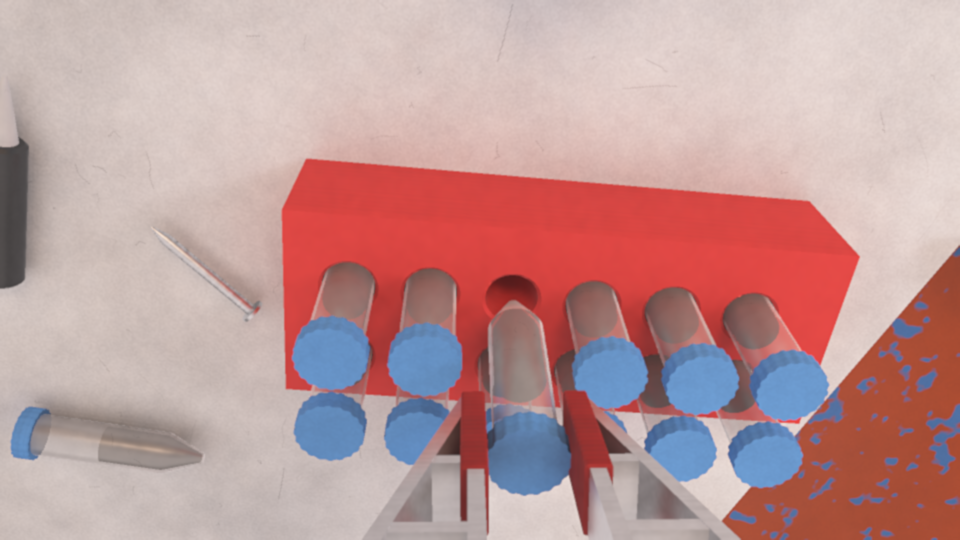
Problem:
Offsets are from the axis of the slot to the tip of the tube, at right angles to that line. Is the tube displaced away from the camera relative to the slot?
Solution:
No
